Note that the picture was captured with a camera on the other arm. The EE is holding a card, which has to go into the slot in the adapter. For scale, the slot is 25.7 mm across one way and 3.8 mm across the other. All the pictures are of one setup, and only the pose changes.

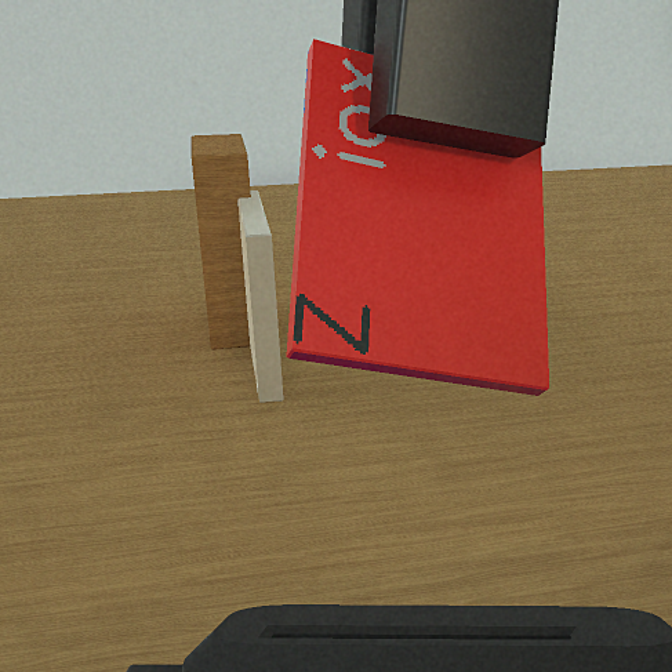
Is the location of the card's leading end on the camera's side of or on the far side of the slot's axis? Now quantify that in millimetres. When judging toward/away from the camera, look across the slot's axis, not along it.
far side, 2.1 mm
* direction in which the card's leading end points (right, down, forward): [-0.01, 0.93, -0.36]

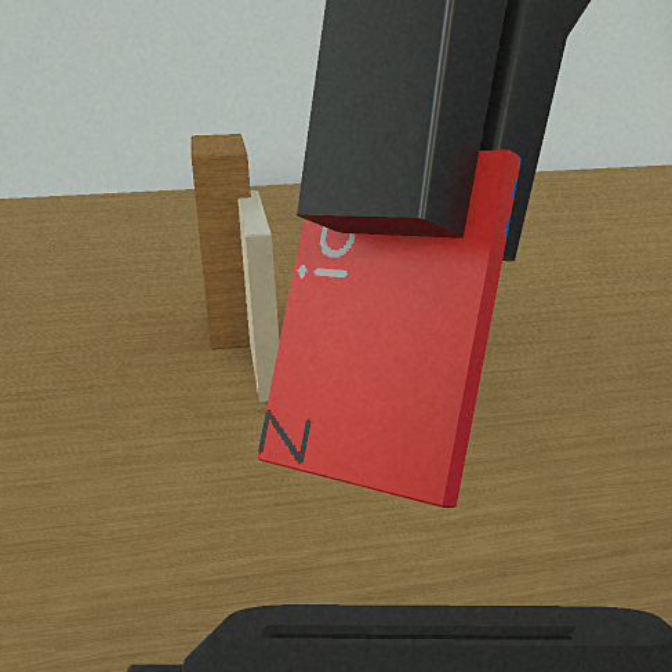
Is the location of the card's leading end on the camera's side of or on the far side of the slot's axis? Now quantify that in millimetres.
far side, 9.6 mm
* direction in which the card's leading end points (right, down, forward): [-0.19, 0.98, -0.05]

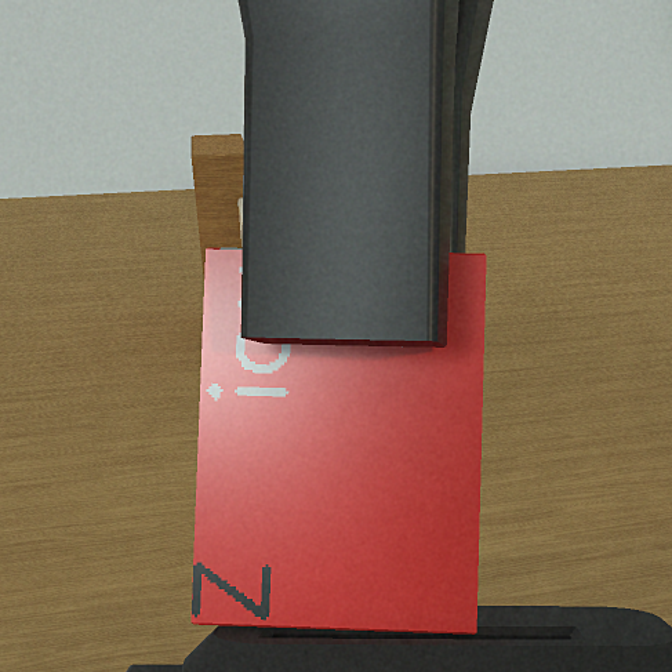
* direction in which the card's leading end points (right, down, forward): [-0.03, 1.00, -0.05]

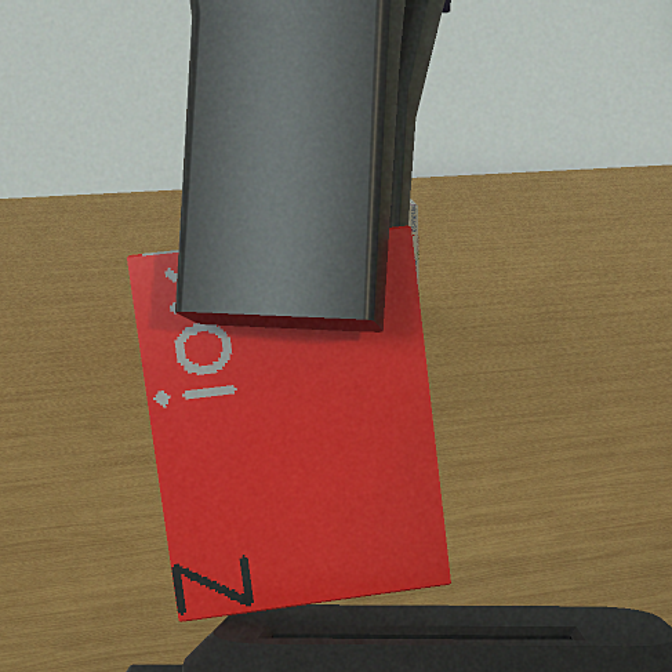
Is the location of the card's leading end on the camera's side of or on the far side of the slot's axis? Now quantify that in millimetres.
far side, 4.9 mm
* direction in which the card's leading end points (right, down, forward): [0.11, 0.99, 0.10]

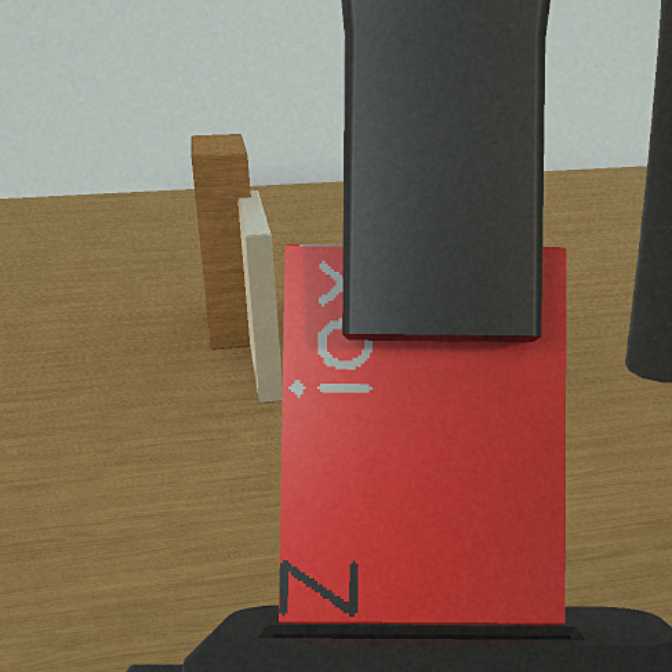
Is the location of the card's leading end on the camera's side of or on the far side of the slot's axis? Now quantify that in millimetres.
0.0 mm
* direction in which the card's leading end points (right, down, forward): [-0.01, 1.00, -0.05]
